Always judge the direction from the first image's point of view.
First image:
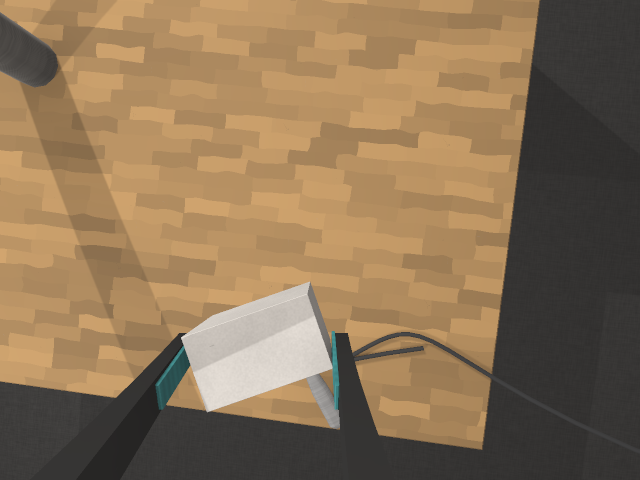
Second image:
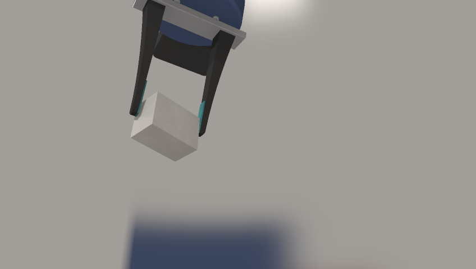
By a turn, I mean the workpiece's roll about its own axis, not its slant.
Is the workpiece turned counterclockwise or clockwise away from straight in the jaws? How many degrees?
Counterclockwise, 19°
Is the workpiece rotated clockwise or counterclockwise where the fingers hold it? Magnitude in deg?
Counterclockwise, 19°
